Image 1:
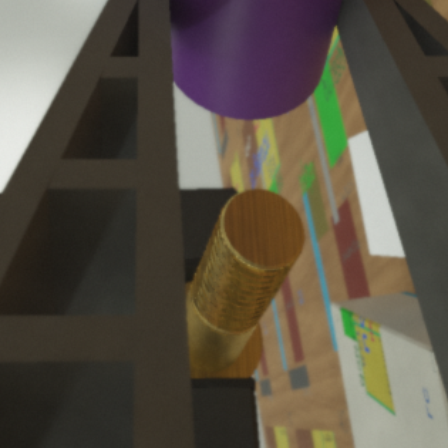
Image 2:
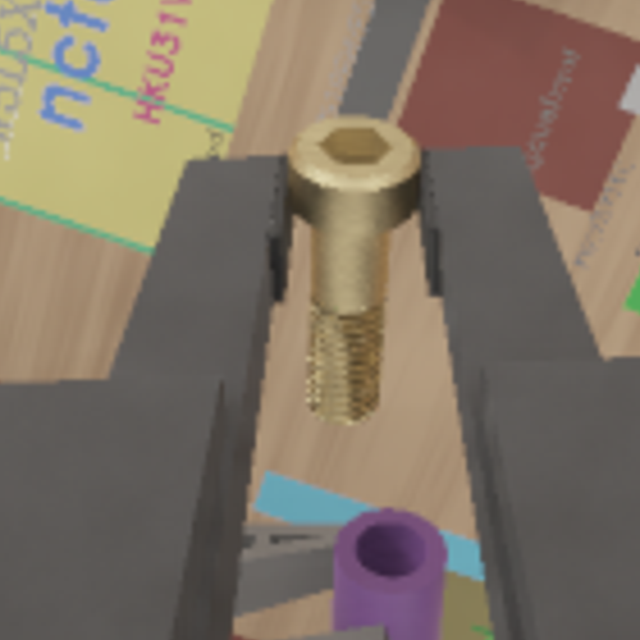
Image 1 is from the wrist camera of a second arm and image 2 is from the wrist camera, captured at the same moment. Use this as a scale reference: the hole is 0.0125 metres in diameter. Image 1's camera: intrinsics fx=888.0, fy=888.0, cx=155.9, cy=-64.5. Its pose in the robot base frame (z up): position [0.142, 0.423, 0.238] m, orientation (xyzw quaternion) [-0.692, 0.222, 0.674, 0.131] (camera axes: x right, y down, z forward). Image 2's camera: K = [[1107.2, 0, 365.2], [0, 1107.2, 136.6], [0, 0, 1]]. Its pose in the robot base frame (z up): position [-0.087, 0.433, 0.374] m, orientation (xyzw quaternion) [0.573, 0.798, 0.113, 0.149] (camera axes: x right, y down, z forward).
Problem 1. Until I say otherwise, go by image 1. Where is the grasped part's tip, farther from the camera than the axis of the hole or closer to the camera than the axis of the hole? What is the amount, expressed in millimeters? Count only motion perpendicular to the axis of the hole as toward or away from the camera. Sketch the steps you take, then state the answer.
Image 1: leading end at [263, 226], hole at [243, 51]
Image 2: leading end at [343, 401], hole at [390, 549]
Let g be the gap along the axis, d the offset away from image 1's camera, and s the offset to the right in image 1
s ≈ 6.4 mm
In image 1 it looks 22.8 mm out along the axis: 0.61 g - 0.79 d + 0.04 s = 22.8
In image 2 it looks 22.0 mm out along the axis: 0.71 g + 0.22 d + 0.67 s = 22.0
Solving: g = 27.3 mm, d = -7.5 mm
Final answer: 7.5 mm closer
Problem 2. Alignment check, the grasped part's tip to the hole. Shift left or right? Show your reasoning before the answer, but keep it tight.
Leading end at [263, 226], hole at [243, 51]
Gap along the axis ≈ 27.3 mm
Pushed straight in, it lands at [288, 114]
Its miss has a component of 55.3 px right
Scale that way ≈ 8.69 px/mm
Offset = 55.3 / 8.69 = 6.4 mm
Final answer: left
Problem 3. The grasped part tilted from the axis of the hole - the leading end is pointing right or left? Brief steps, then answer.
Leading end at [263, 226]
30 mm back along its center line: [220, 311]
If it were straight, that would be at [243, 313]
The difference has a component of 23.3 px left
At about 6.37 px/mm, that's 23.3 / 6.37 = 3.7 mm
Its rear end leans asin(3.7 / 30) = 7° that way, so its leading end points right
Final answer: right
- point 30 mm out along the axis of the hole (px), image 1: [225, 177]
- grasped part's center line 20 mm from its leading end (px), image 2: [347, 306]
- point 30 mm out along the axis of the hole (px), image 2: [399, 406]
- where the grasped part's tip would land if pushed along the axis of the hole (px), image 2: [339, 528]
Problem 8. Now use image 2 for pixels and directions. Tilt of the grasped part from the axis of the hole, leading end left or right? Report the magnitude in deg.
1° left
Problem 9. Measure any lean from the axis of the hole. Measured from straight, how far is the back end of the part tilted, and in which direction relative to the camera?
7°, toward the camera
